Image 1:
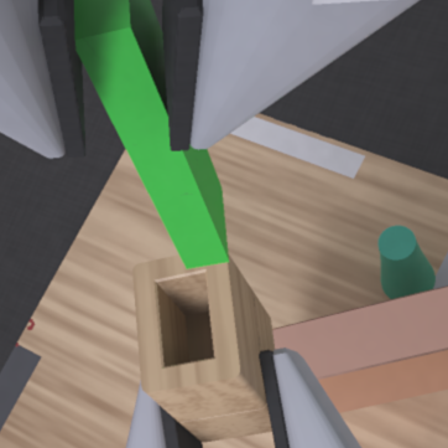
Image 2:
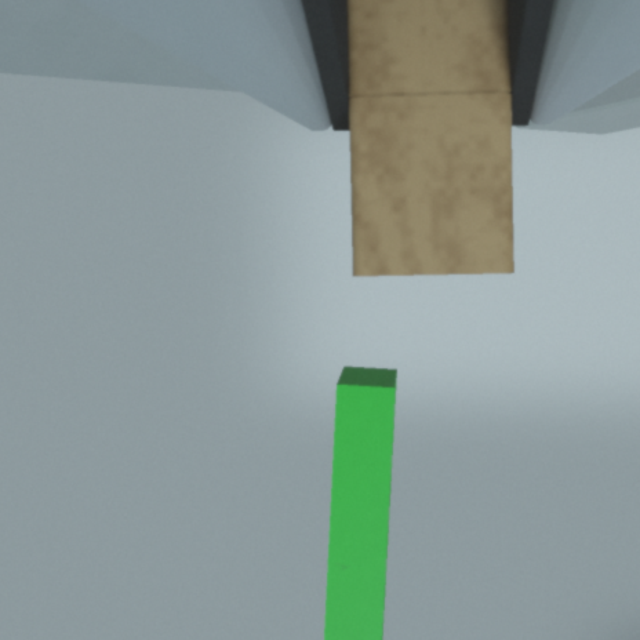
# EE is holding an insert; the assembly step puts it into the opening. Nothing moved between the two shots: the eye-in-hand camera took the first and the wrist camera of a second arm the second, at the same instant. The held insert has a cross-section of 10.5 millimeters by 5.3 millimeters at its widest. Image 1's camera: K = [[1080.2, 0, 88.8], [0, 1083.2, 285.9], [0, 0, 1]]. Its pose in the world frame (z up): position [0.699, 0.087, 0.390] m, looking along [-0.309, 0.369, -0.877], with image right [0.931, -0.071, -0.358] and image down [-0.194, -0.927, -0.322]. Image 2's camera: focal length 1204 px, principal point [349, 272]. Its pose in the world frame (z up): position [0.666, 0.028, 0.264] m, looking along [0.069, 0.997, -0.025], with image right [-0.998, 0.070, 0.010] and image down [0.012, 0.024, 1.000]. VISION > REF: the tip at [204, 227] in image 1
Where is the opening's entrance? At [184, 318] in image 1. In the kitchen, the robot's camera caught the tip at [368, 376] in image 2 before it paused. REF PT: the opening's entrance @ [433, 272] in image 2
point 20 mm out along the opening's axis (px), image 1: [132, 258]
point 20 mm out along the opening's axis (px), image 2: [437, 498]
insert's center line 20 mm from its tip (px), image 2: [357, 582]
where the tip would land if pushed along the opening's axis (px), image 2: [366, 271]
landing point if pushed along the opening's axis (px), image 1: [225, 259]
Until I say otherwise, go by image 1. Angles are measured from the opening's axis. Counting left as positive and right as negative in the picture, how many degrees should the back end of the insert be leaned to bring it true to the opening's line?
4.1°
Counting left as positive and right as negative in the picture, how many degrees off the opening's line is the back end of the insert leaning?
-4.1°
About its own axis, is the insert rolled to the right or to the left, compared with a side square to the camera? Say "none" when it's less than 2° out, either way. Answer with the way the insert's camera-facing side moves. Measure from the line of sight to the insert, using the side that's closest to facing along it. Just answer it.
left
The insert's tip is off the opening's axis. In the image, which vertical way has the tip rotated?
Down
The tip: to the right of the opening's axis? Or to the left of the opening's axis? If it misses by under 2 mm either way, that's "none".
right
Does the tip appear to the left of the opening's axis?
no
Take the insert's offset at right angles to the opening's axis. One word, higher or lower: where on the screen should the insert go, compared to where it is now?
lower
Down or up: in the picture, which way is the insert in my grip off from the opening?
up
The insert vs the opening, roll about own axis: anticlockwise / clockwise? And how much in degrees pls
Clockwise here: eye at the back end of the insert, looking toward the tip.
clockwise, 0.5°
